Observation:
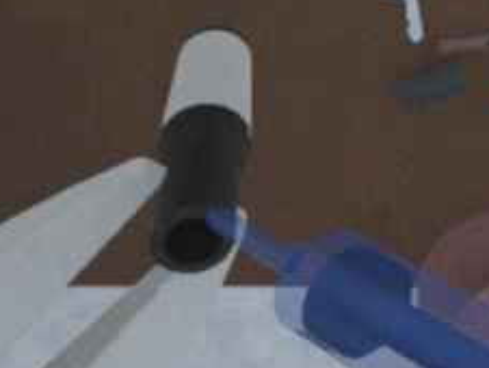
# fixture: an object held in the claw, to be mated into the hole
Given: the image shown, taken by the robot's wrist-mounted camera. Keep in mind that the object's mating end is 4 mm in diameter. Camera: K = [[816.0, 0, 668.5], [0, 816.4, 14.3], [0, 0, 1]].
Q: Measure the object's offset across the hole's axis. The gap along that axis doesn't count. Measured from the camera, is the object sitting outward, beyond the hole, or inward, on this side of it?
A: Inward
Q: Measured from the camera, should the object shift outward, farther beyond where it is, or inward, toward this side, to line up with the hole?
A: Outward
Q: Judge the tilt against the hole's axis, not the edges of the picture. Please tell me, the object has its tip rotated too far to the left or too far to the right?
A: Too far to the left.
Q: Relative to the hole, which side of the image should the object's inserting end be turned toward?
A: Right
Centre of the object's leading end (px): (216, 217)
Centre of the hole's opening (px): (193, 241)
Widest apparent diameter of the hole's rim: 60 px
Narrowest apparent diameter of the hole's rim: 46 px
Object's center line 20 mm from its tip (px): (302, 268)
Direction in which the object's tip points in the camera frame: [-0.85, -0.22, 0.48]
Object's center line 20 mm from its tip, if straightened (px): (210, 292)
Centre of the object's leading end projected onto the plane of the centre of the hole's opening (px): (217, 214)
